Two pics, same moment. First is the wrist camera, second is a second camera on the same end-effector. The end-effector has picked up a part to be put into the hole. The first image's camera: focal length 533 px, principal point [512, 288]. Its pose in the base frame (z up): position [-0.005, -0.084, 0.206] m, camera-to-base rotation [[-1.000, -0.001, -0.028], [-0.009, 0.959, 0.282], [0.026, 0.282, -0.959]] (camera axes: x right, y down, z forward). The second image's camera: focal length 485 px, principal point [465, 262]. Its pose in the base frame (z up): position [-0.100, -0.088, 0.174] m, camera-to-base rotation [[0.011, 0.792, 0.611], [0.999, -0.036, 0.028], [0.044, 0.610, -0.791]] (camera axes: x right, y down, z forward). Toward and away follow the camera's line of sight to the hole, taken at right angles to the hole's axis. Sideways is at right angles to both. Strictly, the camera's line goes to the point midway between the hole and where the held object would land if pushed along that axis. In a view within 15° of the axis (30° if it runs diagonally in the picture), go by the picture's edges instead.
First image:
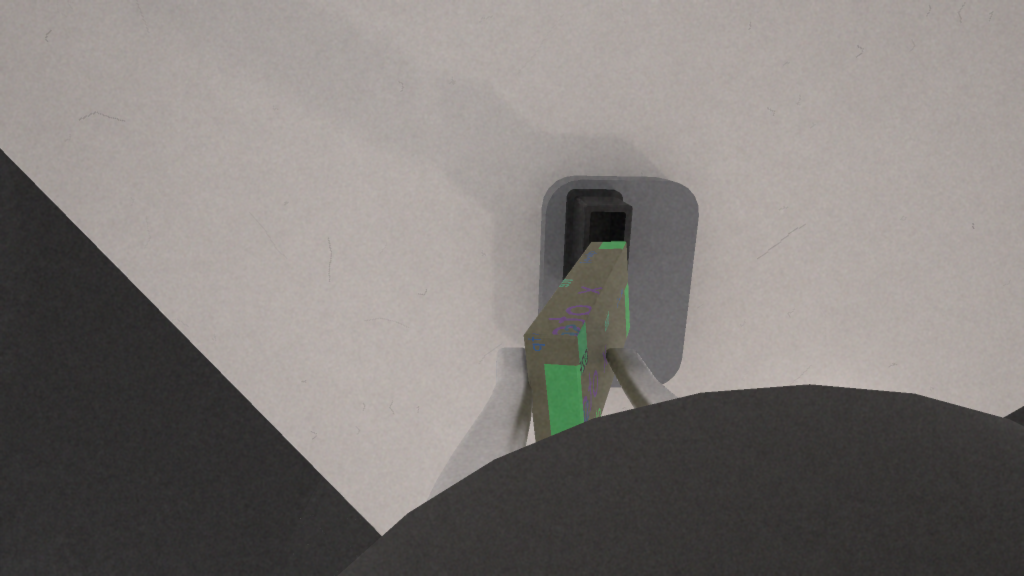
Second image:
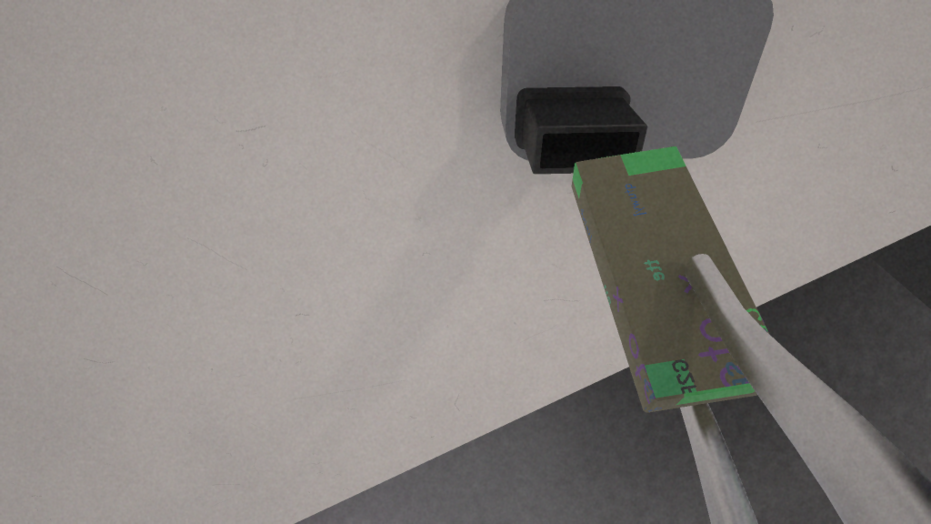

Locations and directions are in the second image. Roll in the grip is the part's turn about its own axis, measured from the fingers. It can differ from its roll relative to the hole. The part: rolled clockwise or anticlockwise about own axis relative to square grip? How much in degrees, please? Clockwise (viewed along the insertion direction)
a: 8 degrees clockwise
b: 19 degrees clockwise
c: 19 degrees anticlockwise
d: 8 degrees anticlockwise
d
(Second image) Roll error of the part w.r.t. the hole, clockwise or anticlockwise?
anticlockwise
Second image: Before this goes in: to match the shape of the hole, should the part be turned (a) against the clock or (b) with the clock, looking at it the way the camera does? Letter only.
b
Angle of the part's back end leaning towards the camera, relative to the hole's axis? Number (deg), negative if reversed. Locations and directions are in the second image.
-20
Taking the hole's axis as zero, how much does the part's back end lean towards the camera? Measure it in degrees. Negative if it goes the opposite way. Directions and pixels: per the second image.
-20
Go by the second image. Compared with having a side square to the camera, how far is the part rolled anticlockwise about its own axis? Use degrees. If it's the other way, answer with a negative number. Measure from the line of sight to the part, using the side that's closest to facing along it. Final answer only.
-24
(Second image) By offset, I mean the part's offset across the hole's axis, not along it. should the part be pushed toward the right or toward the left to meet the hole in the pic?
toward the left
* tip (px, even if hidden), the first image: [610, 285]
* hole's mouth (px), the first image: [605, 256]
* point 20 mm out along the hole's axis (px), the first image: [619, 272]
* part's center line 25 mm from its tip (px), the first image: [594, 319]
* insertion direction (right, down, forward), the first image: [-0.03, -0.28, 0.96]
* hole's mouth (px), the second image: [588, 150]
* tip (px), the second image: [621, 166]
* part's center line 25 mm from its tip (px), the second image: [652, 241]
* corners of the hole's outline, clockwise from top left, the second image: [543, 133], [640, 131], [632, 166], [539, 168]
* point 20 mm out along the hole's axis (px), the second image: [607, 183]
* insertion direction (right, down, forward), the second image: [-0.04, -0.61, 0.79]
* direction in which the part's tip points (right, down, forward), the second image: [-0.13, -0.84, 0.52]
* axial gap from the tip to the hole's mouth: 10 mm
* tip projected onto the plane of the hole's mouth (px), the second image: [611, 149]
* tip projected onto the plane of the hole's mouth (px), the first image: [604, 276]
